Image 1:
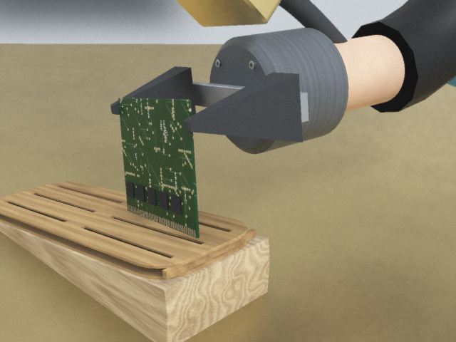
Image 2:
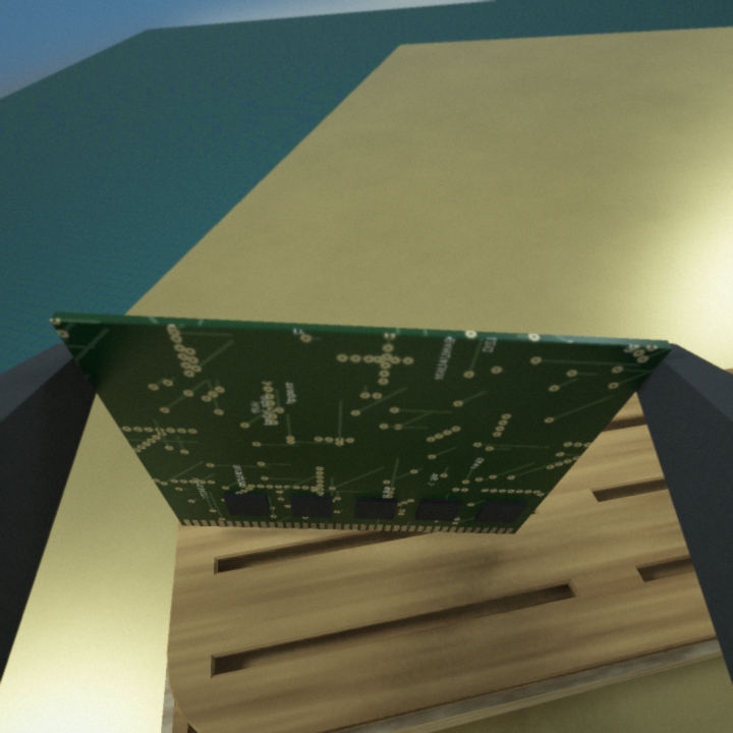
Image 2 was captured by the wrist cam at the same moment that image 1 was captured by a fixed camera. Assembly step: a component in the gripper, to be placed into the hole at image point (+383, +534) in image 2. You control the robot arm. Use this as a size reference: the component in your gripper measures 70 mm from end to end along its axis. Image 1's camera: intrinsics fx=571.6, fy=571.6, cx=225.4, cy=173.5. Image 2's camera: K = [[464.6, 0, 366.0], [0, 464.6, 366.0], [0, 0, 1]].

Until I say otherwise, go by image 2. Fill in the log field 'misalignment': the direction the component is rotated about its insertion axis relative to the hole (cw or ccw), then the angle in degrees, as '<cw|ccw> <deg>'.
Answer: cw 11.0
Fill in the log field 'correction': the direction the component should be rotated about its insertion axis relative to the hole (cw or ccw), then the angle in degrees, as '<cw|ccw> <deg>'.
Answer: ccw 11.0
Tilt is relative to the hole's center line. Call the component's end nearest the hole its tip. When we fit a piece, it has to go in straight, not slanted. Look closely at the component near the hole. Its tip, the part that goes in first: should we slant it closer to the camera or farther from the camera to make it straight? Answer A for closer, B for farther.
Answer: A
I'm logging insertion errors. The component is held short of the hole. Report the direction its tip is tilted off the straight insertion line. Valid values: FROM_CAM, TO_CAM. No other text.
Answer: FROM_CAM
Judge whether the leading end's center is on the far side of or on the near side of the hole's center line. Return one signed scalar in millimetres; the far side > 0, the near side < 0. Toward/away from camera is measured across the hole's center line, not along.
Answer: -0.8
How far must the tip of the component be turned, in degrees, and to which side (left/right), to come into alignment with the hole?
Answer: 2.8 degrees, right
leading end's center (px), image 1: (159, 222)
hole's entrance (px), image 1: (153, 228)
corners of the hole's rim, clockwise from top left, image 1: (109, 216), (114, 215), (205, 241), (200, 243)
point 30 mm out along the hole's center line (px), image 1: (147, 178)
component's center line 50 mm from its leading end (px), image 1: (153, 135)
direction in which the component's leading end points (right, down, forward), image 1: [0.05, 0.98, 0.18]
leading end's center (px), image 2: (351, 527)
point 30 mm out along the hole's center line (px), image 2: (389, 473)
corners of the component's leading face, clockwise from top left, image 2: (191, 519), (505, 527), (506, 534), (190, 526)
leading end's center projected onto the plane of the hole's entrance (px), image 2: (351, 536)
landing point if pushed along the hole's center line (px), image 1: (160, 231)
